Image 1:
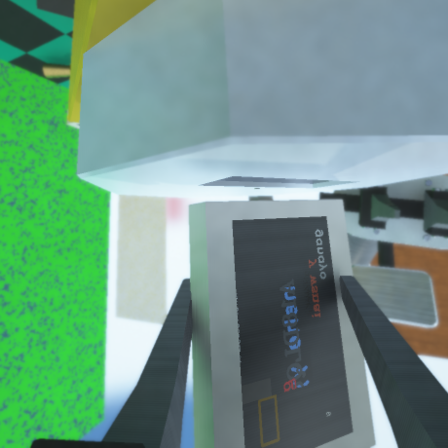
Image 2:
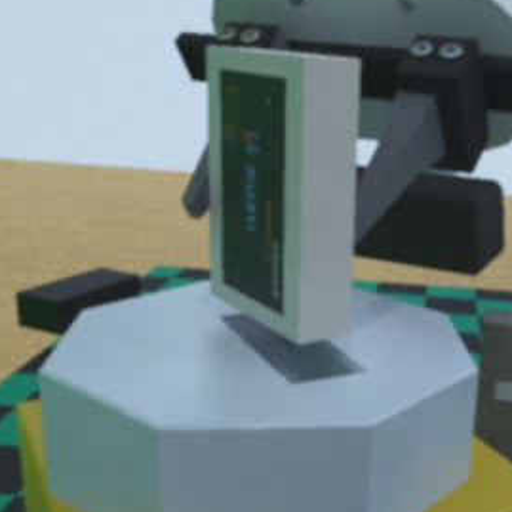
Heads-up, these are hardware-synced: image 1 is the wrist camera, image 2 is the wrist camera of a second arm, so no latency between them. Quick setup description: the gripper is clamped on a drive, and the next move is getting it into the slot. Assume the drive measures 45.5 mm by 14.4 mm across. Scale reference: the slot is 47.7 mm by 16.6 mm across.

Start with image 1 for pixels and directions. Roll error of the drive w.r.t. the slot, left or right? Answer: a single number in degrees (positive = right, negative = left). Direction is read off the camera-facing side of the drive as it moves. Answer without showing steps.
-8

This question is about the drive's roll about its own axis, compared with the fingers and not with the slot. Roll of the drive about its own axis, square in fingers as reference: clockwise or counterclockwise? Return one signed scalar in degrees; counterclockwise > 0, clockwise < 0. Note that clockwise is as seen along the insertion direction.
-28

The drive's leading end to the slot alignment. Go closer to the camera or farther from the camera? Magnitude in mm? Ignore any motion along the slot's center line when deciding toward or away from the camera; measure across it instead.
farther, 4.1 mm

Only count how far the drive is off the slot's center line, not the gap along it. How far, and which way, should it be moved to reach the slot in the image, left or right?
5.1 mm right

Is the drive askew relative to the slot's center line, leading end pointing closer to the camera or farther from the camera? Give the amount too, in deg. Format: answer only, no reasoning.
0°
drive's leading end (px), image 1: [266, 201]
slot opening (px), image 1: [282, 183]
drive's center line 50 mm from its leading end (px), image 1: [282, 390]
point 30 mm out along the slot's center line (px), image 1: [291, 284]
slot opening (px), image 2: [287, 341]
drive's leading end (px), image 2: [276, 313]
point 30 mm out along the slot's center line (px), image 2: [289, 226]
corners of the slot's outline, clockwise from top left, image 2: [224, 317], [281, 310], [359, 370], [294, 381]
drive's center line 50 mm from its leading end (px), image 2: [278, 115]
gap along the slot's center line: 5.6 mm
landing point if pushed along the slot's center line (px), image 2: [276, 333]
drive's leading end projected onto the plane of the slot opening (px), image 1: [265, 183]
